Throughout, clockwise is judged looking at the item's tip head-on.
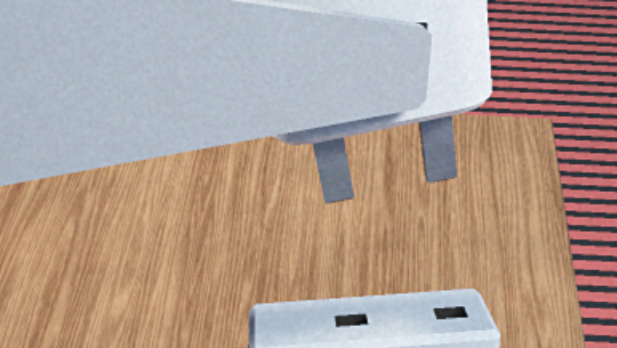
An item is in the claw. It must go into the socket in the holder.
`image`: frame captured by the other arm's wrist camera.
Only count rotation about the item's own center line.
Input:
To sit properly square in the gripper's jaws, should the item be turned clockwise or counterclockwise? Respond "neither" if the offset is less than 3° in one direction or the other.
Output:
Clockwise
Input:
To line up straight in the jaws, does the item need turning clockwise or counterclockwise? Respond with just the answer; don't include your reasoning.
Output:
Clockwise
